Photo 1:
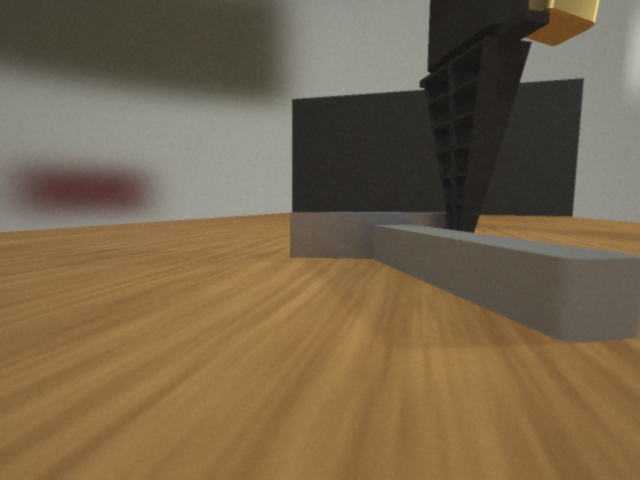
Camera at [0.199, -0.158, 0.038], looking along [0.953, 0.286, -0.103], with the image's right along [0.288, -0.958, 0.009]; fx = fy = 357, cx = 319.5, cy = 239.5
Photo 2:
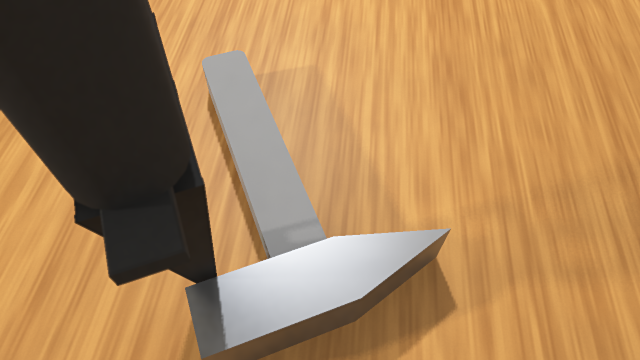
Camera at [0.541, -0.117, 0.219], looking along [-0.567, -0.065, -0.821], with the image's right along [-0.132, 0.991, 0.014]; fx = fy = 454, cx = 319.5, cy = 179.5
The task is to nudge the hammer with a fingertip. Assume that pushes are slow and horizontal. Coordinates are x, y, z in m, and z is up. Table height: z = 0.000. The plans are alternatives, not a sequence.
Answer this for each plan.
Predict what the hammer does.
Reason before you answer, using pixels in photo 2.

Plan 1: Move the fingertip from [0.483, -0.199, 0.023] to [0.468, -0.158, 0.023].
Center of mass: [300, 281]
Path: [147, 304] to [247, 284]
The line of the push goes through the center of mass.
That leaves almost no lever to turn it.
Answer: It slides along with almost no turn.

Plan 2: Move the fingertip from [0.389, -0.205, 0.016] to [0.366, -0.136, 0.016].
Center of mass: [300, 281]
Path: [197, 148] to [323, 130]
Looking along the push, its line passes 0.090 m left of the center of mass.
Pushing on the left turns it clockwise.
Answer: It slides, and turns clockwise by about 35° (seen from above).

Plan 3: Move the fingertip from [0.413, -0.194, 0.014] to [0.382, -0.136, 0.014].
Center of mass: [300, 281]
Path: [207, 187] to [318, 154]
Looking along the push, its line passes 0.069 m left of the center of mass.
Pushing on the left turns it clockwise.
Answer: It slides, and turns clockwise by about 35° (seen from above).

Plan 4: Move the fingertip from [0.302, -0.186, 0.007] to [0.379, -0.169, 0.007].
Center of mass: [300, 281]
Path: [263, 62] to [265, 150]
Looking along the push, its line passes 0.016 m right of the center of mass.
Pushing on the right turns it counterclockwise.
Answer: It slides, and turns counterclockwise by about 10° (seen from above).

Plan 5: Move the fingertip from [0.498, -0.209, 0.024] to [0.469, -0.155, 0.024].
Center of mass: [300, 281]
Path: [110, 335] to [251, 285]
Looking along the push, its line passes 0.003 m left of the center of mass.
That leaves almost no lever to turn it.
Answer: It slides along with almost no turn.
